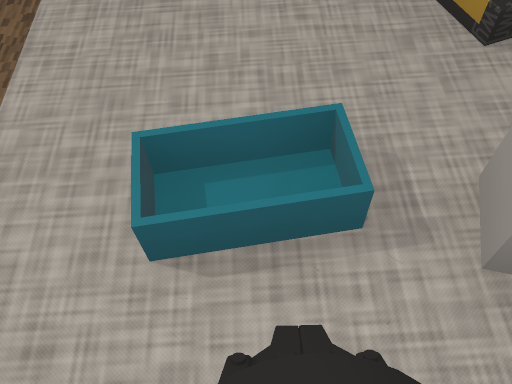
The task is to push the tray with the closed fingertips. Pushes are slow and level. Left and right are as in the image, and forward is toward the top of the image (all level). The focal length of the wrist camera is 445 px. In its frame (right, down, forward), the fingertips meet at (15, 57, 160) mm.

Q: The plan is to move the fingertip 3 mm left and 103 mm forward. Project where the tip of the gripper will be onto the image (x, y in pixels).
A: (282, 135)

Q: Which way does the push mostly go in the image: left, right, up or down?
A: up

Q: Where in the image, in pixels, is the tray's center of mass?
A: (248, 184)

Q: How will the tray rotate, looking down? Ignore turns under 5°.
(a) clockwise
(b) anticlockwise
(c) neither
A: b

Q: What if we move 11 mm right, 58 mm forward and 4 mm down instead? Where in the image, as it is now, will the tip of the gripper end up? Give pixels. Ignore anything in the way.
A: (317, 218)

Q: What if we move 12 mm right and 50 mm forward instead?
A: (321, 228)
